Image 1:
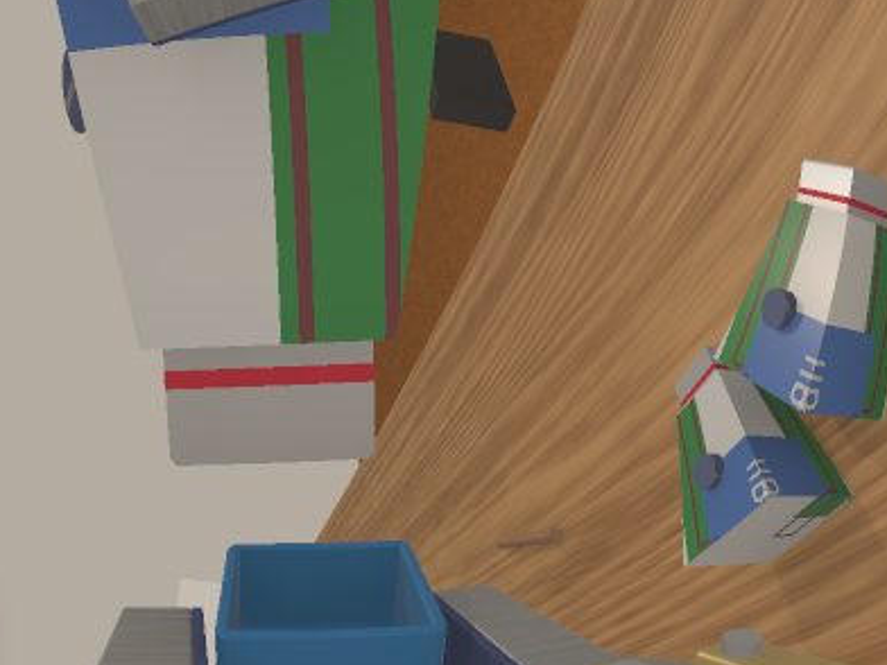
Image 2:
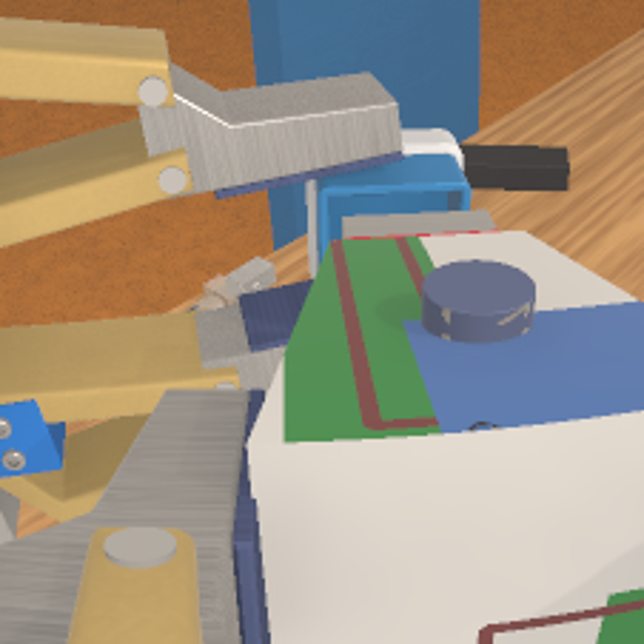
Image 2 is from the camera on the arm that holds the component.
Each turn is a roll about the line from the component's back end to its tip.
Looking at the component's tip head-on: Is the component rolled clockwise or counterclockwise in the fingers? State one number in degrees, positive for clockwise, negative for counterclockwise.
0
